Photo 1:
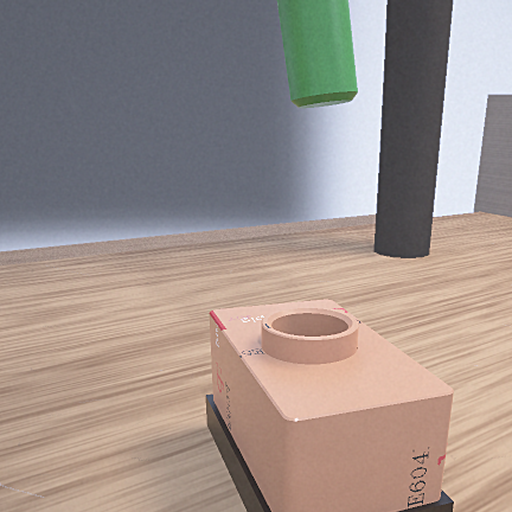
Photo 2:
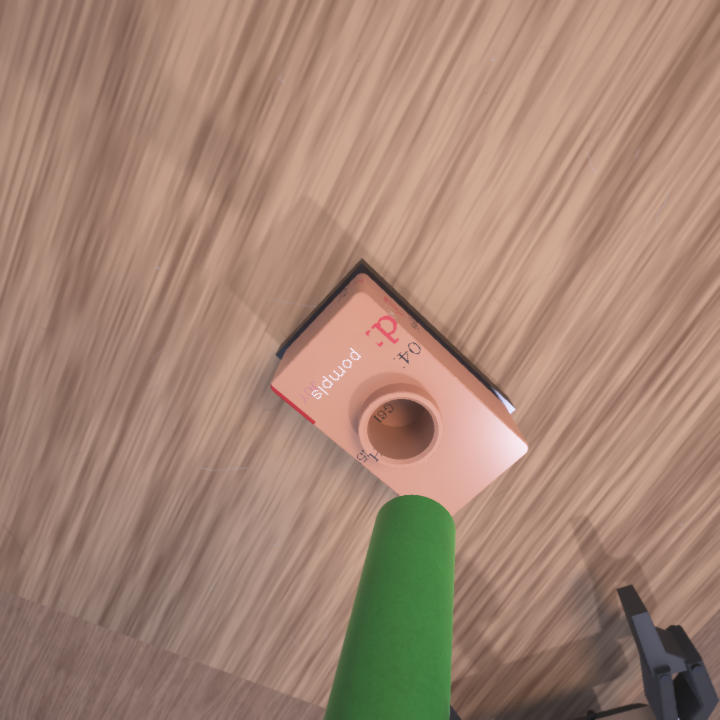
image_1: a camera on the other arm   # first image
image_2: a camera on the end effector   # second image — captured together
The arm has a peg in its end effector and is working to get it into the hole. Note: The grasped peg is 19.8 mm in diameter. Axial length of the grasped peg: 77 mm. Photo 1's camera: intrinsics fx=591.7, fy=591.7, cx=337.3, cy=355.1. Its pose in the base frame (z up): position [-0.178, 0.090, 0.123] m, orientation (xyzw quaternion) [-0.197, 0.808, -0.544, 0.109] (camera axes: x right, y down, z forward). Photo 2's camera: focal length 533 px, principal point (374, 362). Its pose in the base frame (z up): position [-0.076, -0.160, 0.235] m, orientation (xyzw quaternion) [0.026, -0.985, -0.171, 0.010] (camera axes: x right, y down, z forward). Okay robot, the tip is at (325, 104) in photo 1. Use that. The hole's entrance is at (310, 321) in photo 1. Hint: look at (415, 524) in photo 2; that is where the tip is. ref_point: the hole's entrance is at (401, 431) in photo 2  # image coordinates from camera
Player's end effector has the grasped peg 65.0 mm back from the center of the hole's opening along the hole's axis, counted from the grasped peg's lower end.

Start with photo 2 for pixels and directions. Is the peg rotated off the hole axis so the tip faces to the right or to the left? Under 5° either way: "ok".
Right
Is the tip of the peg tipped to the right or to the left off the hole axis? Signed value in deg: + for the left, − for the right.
-10
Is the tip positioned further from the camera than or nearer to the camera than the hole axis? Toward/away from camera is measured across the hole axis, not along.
Nearer
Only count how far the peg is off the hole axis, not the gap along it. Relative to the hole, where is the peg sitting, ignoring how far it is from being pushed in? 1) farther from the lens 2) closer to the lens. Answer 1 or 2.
2
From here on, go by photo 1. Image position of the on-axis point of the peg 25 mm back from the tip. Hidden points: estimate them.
(313, 8)
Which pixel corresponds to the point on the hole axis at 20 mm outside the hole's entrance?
(311, 260)
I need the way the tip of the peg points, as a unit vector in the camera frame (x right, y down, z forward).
[0.12, 0.94, 0.33]
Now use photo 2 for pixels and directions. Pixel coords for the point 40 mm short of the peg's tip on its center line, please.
(395, 663)
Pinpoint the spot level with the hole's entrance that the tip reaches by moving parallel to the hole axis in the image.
(400, 412)
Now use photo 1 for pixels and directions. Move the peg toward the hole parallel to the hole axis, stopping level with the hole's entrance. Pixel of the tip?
(319, 314)
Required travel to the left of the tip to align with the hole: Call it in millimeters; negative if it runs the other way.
3.0
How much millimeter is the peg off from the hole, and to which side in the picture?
3.0 mm to the right
